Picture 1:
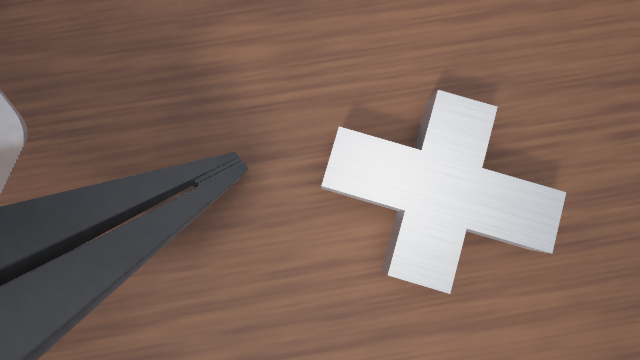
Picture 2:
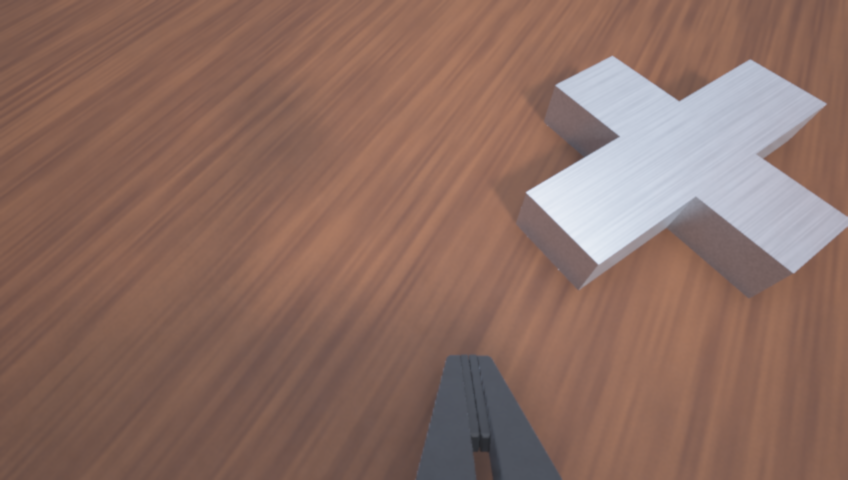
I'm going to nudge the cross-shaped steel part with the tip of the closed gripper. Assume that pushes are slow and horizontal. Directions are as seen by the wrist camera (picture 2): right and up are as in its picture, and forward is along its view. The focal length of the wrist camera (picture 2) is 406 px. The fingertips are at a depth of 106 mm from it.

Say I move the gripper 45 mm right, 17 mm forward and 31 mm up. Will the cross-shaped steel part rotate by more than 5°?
No.
